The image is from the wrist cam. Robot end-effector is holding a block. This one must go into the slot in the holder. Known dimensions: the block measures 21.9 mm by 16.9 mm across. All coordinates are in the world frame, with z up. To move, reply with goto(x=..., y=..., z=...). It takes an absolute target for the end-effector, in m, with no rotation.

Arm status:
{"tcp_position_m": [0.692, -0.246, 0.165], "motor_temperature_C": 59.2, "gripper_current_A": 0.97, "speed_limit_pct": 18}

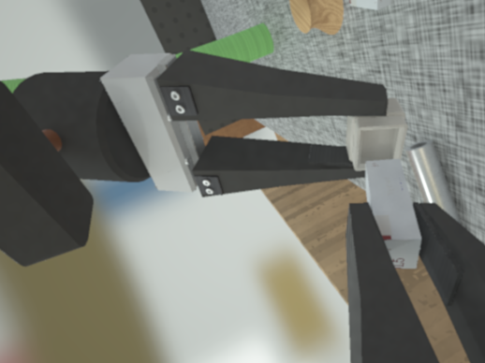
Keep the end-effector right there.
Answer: goto(x=0.692, y=-0.246, z=0.165)
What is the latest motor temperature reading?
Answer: 59.2 C
